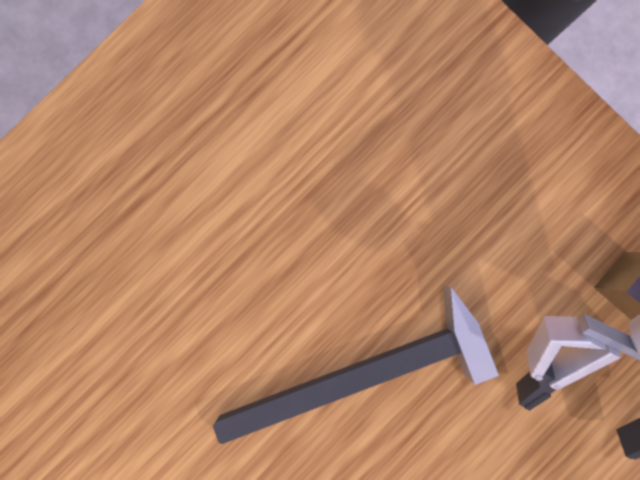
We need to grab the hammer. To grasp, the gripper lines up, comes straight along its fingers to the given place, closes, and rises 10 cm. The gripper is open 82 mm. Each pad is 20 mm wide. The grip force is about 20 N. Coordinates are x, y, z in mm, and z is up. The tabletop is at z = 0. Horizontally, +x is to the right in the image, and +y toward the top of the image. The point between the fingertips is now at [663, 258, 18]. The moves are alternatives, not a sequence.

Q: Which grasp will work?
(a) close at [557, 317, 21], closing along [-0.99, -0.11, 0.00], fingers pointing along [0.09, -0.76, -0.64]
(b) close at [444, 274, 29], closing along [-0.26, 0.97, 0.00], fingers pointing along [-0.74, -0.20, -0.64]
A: (a)
